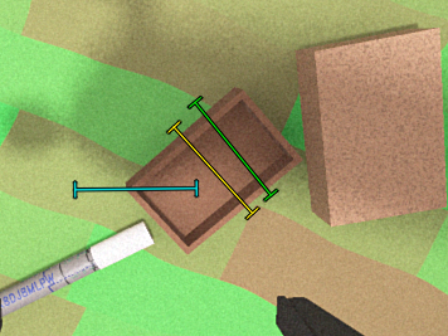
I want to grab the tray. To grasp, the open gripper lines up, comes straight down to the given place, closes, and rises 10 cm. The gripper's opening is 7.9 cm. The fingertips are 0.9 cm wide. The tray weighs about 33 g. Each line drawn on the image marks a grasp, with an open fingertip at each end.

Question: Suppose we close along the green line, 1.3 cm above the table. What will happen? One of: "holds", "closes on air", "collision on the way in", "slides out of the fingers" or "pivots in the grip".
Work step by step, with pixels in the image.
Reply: Open fingertips: (195, 102) and (270, 195)
Way in: clear.
The fingers overlap it by 0.7 cm from their tips.
Width at the pads: 5.9 cm
Once gripped, the pads press on it head-on.
Weight: about 33 g
Center of mass: (209, 170), 2.0 cm horizontally from the middle of where it's gripped
The pads can hold that.
Answer: holds
